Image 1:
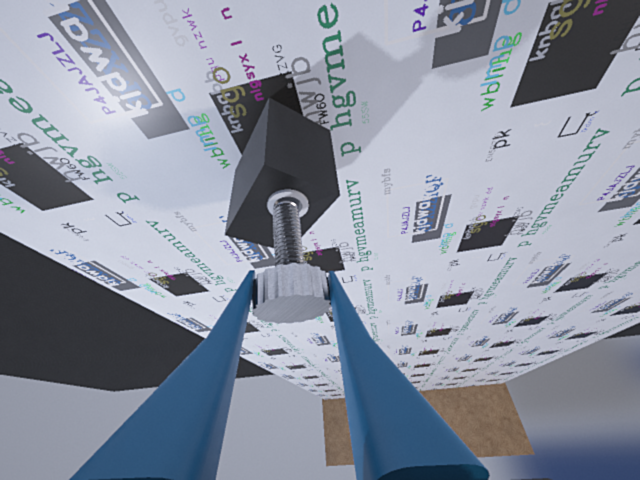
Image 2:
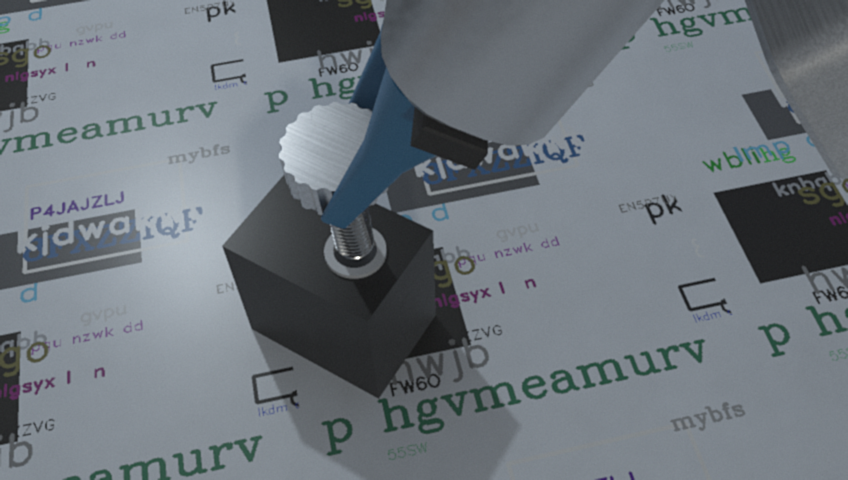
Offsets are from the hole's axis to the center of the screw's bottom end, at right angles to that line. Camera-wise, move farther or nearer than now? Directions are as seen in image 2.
Nearer
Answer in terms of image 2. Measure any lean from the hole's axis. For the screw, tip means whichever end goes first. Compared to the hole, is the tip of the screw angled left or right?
Right.
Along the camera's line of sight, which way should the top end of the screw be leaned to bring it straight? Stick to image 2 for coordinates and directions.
Away from the camera
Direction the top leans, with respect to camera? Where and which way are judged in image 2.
Toward the camera.
